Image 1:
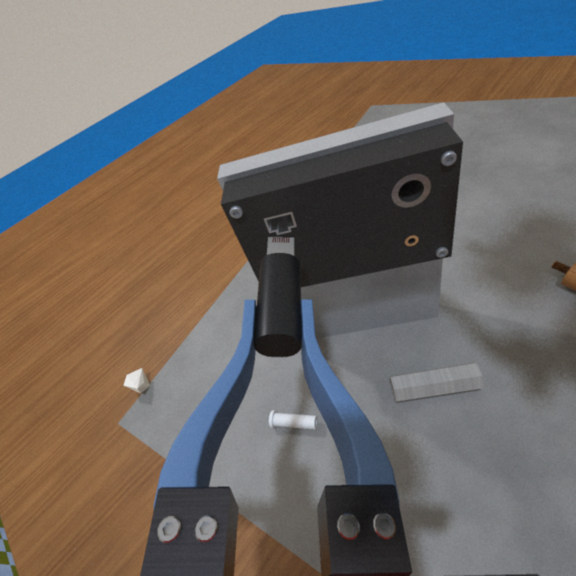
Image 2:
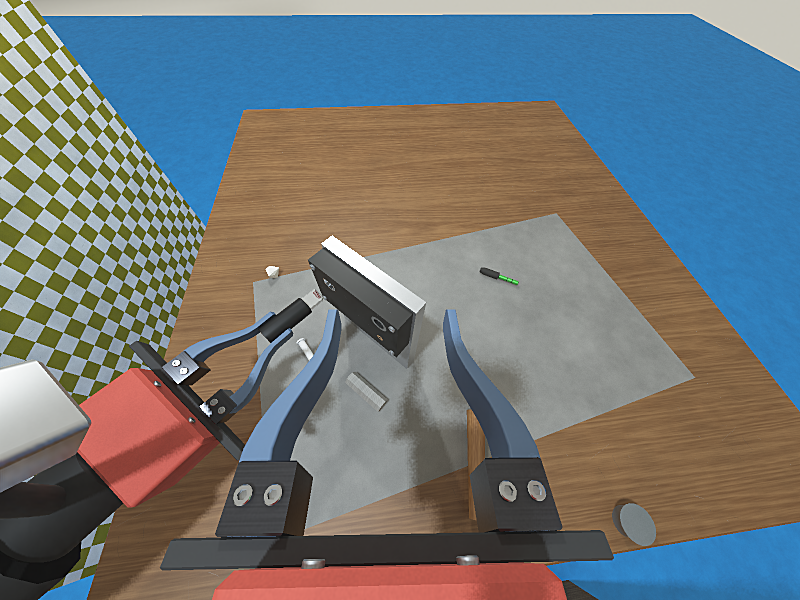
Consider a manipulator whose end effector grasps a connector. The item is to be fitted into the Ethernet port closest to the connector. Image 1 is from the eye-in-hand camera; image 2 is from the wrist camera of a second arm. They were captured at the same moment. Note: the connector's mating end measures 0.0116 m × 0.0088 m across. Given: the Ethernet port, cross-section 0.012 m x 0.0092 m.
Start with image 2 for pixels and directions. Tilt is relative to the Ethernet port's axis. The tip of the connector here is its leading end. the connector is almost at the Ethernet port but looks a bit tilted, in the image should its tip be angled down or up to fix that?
its tip should be angled up.

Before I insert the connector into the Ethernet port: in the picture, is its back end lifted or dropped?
Lifted

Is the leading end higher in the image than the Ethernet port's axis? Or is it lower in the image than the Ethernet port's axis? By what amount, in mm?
Lower, 0.6 mm

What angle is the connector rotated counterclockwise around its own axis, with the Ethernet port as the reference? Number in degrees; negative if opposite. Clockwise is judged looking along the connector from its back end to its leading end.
-16

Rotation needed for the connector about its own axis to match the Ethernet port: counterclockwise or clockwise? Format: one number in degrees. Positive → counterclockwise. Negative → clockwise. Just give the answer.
+16

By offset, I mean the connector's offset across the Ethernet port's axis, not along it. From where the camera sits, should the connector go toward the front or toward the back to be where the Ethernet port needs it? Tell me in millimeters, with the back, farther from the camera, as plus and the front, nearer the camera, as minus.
-1.7 mm

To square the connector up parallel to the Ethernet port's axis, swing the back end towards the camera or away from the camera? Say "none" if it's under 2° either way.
none
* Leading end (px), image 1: [281, 242]
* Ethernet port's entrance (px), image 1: [280, 222]
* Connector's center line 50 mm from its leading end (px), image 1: [278, 330]
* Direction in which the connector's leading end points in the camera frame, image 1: [0.01, -0.72, 0.69]
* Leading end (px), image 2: [319, 294]
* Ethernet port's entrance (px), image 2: [329, 284]
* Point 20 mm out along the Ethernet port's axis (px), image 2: [312, 299]
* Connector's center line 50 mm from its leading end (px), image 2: [271, 331]
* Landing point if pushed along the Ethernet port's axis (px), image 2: [329, 285]
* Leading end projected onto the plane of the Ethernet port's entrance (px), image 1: [280, 225]
